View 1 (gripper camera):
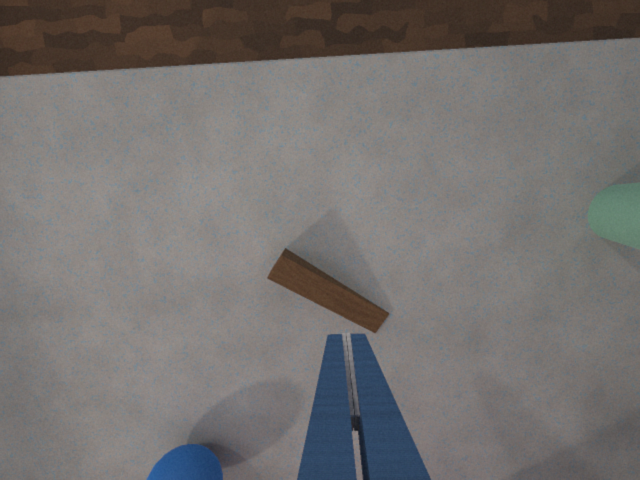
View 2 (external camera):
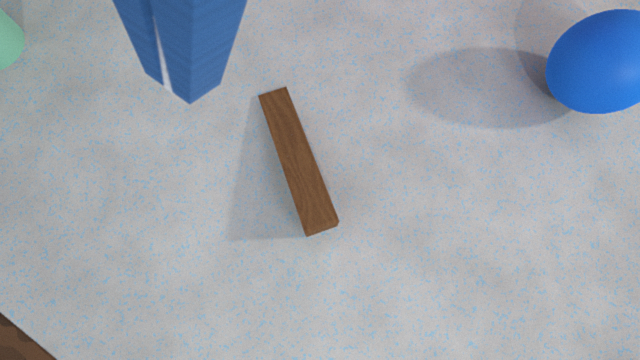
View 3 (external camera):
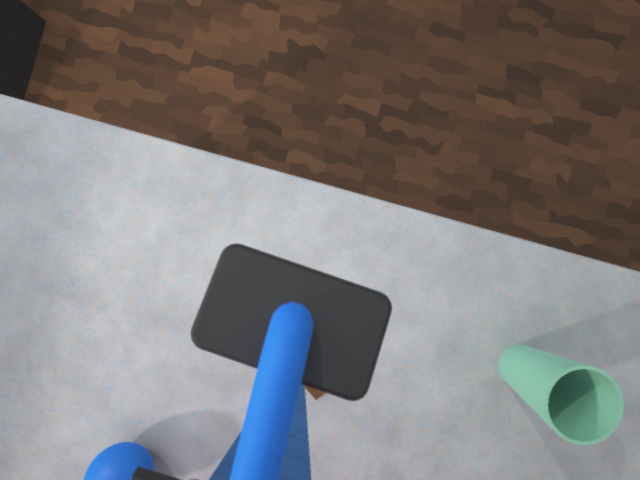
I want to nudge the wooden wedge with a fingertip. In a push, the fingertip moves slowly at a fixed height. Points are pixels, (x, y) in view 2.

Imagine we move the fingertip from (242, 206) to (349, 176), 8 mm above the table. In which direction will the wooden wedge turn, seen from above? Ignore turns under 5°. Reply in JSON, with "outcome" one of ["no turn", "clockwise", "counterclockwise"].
{"outcome": "counterclockwise"}
